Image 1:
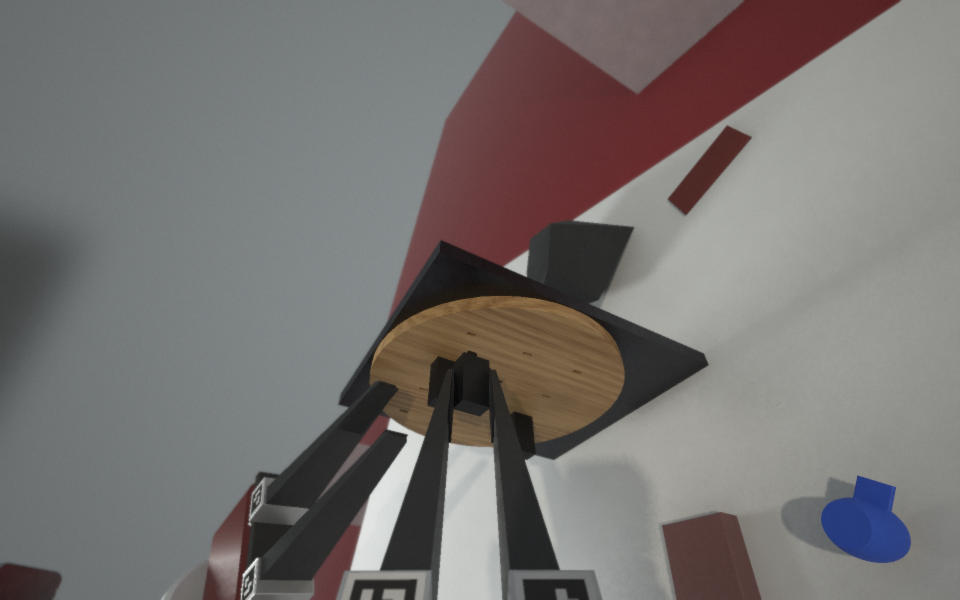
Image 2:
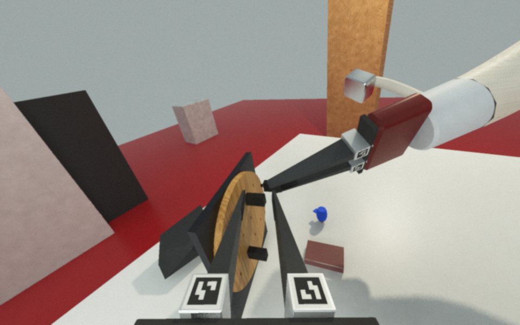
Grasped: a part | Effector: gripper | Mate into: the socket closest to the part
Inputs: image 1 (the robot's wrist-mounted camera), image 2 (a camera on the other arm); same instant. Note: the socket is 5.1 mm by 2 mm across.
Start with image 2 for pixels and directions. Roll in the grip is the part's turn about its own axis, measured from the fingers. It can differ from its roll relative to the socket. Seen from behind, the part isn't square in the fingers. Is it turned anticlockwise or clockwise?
clockwise
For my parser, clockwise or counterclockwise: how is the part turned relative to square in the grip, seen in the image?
clockwise
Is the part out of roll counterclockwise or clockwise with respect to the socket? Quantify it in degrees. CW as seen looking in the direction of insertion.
Unclear from this view: probably between 24° clockwise and 11° counterclockwise. A closer look or another angle would help.
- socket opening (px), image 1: (471, 334)
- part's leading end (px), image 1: (472, 352)
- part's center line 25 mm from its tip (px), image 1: (471, 402)
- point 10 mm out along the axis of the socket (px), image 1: (471, 352)
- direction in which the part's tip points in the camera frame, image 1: [0.00, -0.73, 0.68]
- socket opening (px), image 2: (253, 185)
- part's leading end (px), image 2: (260, 185)
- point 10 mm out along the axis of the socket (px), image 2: (260, 185)
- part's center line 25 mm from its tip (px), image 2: (279, 186)
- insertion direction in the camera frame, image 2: [-0.95, 0.00, 0.31]
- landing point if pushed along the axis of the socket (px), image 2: (253, 185)
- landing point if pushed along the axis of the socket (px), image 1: (472, 334)
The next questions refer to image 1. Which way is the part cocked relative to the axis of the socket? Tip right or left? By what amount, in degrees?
0°
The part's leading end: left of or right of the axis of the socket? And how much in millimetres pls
right, 0.1 mm
